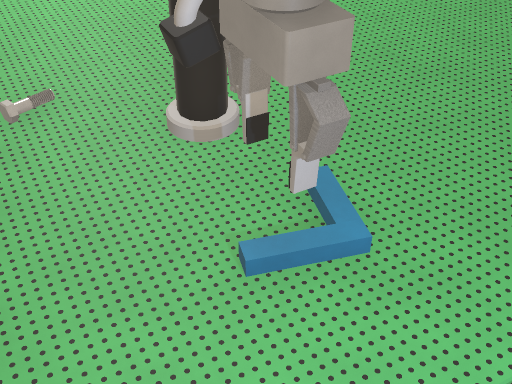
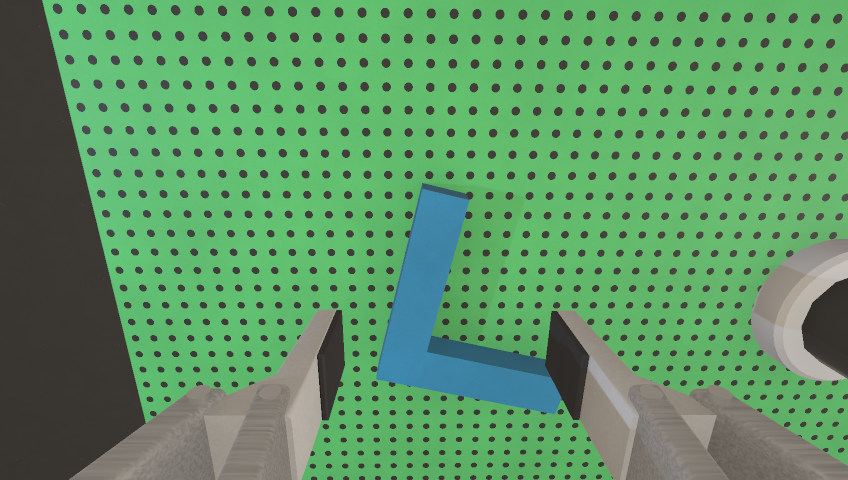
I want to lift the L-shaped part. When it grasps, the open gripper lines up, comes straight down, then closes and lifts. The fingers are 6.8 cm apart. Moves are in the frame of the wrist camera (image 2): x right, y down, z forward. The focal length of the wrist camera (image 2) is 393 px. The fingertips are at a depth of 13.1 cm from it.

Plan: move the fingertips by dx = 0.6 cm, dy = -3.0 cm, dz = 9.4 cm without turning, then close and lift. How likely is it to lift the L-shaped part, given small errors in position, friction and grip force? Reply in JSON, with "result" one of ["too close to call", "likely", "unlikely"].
{"result": "likely"}

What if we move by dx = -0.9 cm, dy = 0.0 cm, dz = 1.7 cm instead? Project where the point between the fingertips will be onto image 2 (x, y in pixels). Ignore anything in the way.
[420, 326]

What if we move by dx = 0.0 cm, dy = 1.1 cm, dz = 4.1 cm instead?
[441, 338]
